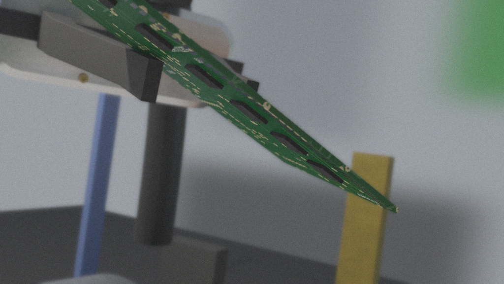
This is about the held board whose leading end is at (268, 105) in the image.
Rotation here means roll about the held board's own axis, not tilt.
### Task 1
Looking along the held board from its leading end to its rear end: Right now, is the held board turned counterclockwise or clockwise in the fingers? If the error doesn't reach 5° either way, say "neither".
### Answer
Clockwise
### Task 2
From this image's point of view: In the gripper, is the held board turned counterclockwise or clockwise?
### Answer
Clockwise
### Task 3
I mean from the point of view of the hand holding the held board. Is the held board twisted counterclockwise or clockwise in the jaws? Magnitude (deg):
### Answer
Counterclockwise, 25°
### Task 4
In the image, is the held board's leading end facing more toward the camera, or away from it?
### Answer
Toward
